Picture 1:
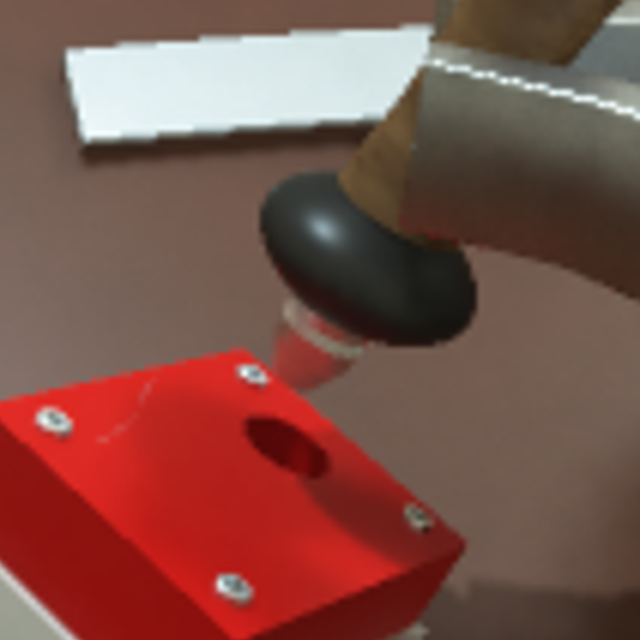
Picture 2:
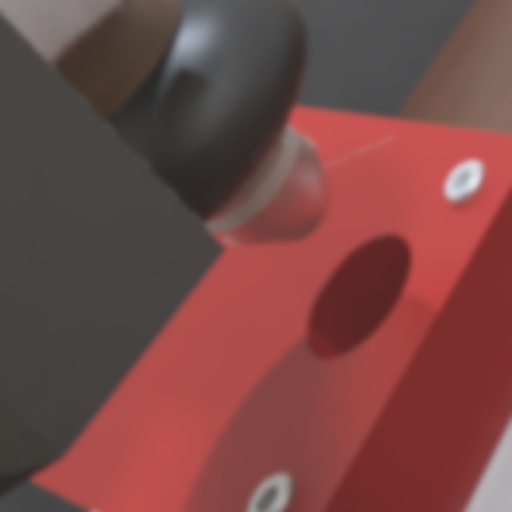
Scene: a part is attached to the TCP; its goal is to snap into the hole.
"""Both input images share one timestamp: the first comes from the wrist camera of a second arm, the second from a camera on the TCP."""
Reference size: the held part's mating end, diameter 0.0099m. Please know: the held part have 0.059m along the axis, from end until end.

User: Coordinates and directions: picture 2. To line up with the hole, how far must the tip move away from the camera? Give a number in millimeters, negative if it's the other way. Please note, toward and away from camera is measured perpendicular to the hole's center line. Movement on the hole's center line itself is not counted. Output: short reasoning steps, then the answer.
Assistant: Picture 2: tip at (307, 214), hole at (358, 294)
Picture 1: tip at (292, 377), hole at (288, 445)
Let g be the gap along the axis, d the offset away from picture 2's camera, and s the offset downward in picture 2
s ≈ -2.7 mm
In picture 2 it looks 8.1 mm out along the axis: 0.82 g + 0.58 d + 0.01 s = 8.1
In picture 1 it looks 7.1 mm out along the axis: 0.89 g - 0.38 d - 0.25 s = 7.1
Solving: g = 8.2 mm, d = 2.4 mm
Answer: -2.4
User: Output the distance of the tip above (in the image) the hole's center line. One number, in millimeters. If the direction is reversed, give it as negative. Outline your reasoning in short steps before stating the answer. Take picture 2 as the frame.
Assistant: Tip at (307, 214), hole at (358, 294)
Gap along the axis ≈ 8.2 mm
Pushed straight in, it lands at (366, 257)
Its miss has a component of 34.4 px up in the image
Scale that way ≈ 12.67 px/mm
Offset = 34.4 / 12.67 = 2.7 mm
Answer: 2.7
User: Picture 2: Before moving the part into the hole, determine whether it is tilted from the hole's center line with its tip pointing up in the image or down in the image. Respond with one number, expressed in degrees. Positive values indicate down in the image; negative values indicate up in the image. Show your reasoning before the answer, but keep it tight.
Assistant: Tip at (307, 214)
20 mm back along its center line: (138, 101)
If it were straight, that would be at (141, 94)
The difference has a component of 7.7 px down in the image
At about 14.33 px/mm, that's 7.7 / 14.33 = 0.5 mm
Its rear end leans asin(0.5 / 20) = 1° that way, so its tip points up in the image
Answer: -1
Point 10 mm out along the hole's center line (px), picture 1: (327, 379)
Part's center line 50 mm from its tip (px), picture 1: (521, 22)
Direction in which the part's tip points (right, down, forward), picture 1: [-0.43, 0.68, 0.59]
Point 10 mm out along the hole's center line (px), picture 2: (282, 241)
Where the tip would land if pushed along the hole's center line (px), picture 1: (260, 431)
